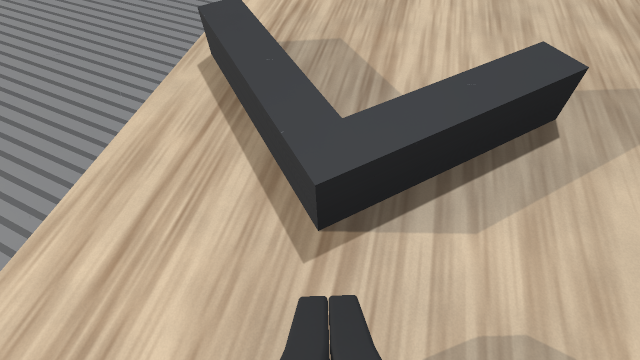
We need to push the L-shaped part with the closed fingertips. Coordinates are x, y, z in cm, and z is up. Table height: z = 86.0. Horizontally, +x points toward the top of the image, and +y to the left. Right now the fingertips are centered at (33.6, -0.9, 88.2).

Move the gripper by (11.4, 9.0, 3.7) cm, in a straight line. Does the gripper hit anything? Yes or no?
No
